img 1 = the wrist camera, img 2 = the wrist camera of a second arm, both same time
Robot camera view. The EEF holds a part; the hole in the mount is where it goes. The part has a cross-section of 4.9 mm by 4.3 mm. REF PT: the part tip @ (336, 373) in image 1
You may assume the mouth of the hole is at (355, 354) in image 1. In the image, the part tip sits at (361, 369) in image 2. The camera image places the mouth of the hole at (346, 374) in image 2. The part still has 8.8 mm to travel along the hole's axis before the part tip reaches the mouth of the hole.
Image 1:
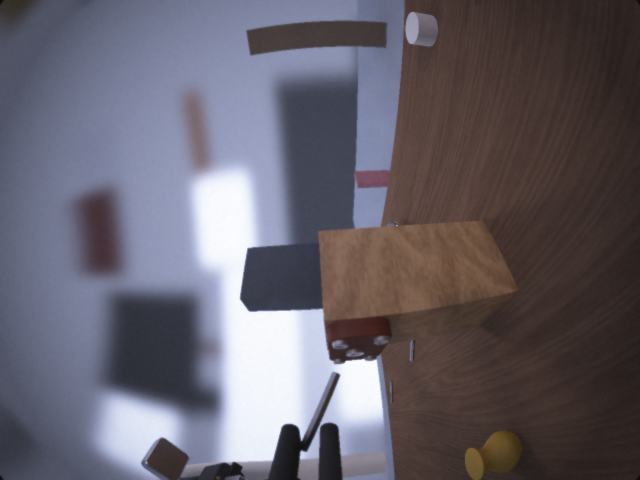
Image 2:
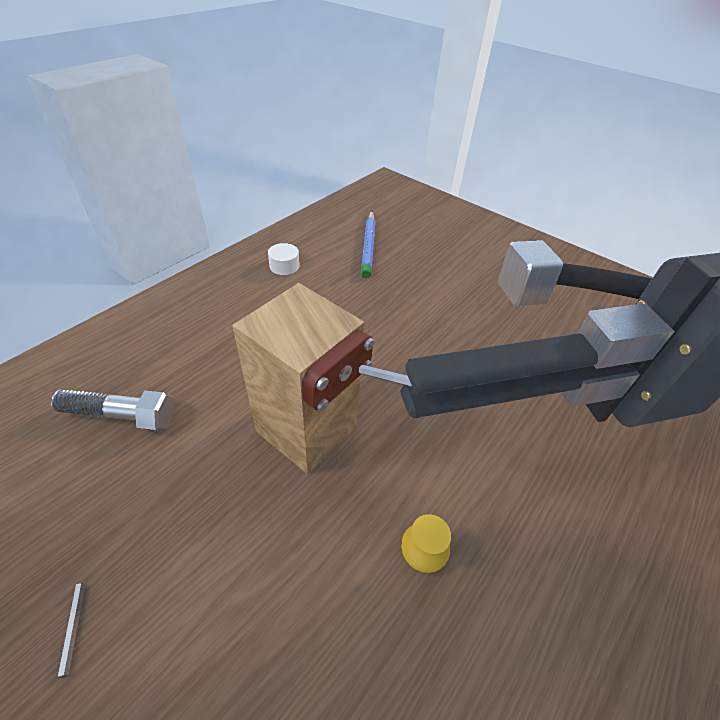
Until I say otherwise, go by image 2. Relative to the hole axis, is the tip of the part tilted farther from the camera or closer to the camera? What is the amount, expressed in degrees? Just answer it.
farther, 21°

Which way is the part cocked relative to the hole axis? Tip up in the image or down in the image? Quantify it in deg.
down, 14°

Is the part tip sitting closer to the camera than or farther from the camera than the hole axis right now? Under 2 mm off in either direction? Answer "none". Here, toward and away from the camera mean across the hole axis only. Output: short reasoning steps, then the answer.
Image 2: tip at (361, 369), hole at (346, 374)
Image 1: tip at (336, 373), hole at (355, 354)
Let g be the gap along the axis, d the offset away from image 2's camera, and s the offset downward in image 2
s ≈ -6.2 mm
In image 2 it looks 4.9 mm out along the axis: 0.91 g + 0.41 d + 0.01 s = 4.9
In image 1 it looks -9.7 mm across the axis (right is positive): 0.88 d + 0.48 s = -9.7
Solving: g = 8.9 mm, d = -7.6 mm
So: closer

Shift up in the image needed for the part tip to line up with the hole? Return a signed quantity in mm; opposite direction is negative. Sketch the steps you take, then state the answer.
Tip at (361, 369), hole at (346, 374)
Gap along the axis ≈ 8.8 mm
Pushed straight in, it lands at (348, 360)
Its miss has a component of 11.9 px up in the image
Scale that way ≈ 1.92 px/mm
Offset = 11.9 / 1.92 = 6.2 mm
So: -6.2
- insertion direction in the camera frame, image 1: [-0.05, -0.76, 0.64]
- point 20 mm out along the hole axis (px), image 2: (376, 394)
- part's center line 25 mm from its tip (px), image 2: (400, 379)
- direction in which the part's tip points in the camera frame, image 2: [-0.72, -0.17, 0.67]
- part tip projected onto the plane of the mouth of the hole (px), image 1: (335, 355)
